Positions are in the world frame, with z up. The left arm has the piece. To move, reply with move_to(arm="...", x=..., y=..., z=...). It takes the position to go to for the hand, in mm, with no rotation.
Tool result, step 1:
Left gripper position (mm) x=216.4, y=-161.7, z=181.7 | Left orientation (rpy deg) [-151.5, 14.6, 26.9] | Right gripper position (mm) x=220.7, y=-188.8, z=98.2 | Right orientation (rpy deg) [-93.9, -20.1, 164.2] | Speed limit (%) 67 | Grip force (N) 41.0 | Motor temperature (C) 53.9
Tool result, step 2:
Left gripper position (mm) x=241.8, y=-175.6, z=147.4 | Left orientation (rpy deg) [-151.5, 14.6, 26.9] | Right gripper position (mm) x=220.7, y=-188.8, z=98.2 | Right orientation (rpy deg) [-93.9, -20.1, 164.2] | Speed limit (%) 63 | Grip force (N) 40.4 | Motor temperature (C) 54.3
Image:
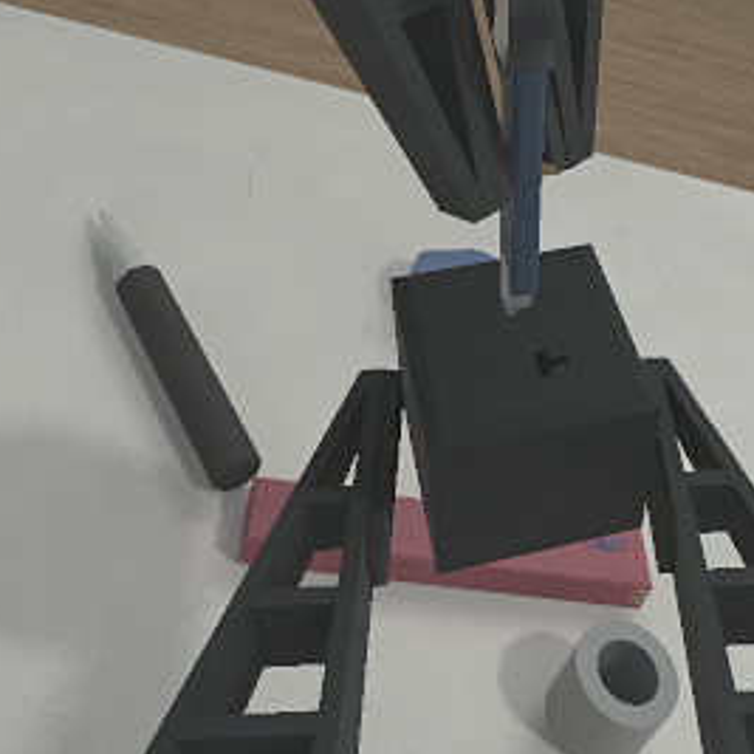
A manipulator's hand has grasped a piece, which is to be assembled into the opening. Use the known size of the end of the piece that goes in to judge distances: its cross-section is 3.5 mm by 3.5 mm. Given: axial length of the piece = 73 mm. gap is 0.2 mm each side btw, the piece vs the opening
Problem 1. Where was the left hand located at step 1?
x=216.4, y=-161.7, z=181.7

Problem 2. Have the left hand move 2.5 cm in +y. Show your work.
Now at x=241.8, y=-175.6, z=147.4
Move by x=0.0, y=25.0, z=0.0
x: 241.8 + 0.0 = 241.8
y: -175.6 + 25.0 = -150.6
z: 147.4 + 0.0 = 147.4
Answer: move_to(arm="left", x=241.8, y=-150.6, z=147.4)
